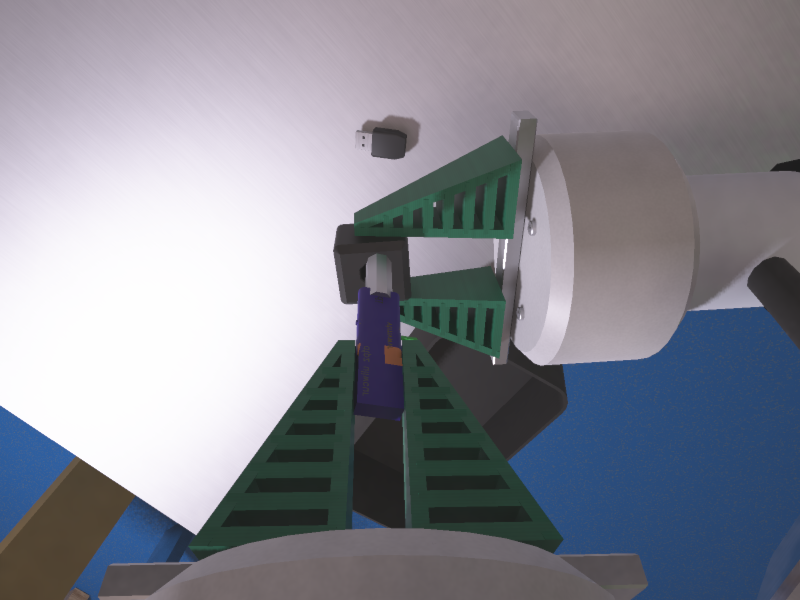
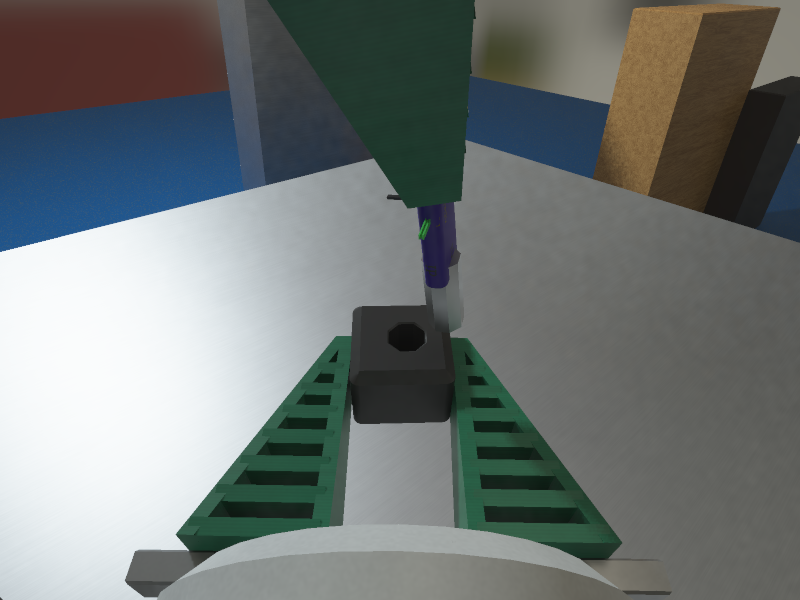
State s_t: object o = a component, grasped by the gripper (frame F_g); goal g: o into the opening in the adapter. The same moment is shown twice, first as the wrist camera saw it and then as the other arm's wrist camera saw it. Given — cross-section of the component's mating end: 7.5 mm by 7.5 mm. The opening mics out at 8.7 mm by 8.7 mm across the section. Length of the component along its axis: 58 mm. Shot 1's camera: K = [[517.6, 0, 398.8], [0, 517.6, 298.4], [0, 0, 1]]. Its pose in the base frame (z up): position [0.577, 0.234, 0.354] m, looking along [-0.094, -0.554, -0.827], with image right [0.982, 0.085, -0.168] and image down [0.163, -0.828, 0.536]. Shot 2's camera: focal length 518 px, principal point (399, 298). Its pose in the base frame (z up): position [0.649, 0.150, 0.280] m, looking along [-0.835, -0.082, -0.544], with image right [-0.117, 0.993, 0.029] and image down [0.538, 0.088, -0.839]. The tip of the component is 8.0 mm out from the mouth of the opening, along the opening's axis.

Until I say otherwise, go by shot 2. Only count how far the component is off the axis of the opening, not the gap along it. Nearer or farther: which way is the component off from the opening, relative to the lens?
Nearer
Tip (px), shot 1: (378, 263)
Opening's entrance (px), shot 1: (373, 273)
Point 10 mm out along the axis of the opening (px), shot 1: (373, 289)
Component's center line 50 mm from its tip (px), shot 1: (378, 386)
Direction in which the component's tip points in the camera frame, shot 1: [-0.03, -0.66, 0.75]
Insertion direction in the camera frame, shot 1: [-0.03, -0.56, 0.83]
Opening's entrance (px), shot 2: (407, 336)
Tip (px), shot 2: (446, 320)
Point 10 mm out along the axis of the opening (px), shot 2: (407, 306)
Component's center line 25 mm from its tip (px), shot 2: (438, 231)
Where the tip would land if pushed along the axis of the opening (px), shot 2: (444, 343)
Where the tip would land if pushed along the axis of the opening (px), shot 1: (378, 251)
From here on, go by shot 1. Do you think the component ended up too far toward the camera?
Yes
